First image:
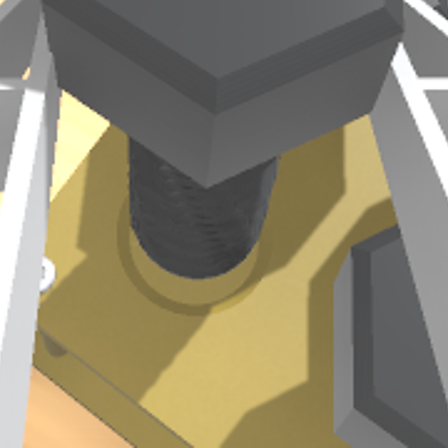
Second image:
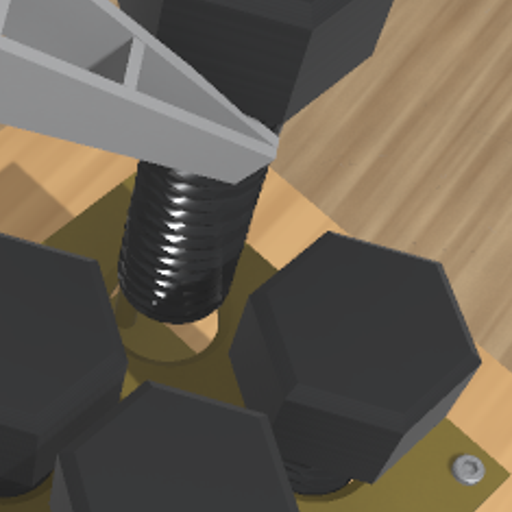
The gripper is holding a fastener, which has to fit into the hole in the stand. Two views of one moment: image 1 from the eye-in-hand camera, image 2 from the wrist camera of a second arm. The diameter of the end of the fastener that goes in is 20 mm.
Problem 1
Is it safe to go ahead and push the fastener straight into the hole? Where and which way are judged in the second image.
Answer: Yes. It's lined up and straight, so slide it straight in.
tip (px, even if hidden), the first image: (196, 213)
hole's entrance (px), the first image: (194, 233)
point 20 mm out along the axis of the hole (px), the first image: (198, 189)
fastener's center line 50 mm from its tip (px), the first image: (211, 67)
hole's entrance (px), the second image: (165, 307)
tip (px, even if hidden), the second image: (172, 278)
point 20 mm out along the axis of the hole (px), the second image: (182, 242)
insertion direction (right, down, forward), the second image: [-0.07, 0.41, 0.91]
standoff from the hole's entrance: 9.3 mm
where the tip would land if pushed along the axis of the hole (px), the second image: (165, 307)
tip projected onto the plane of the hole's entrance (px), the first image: (194, 233)
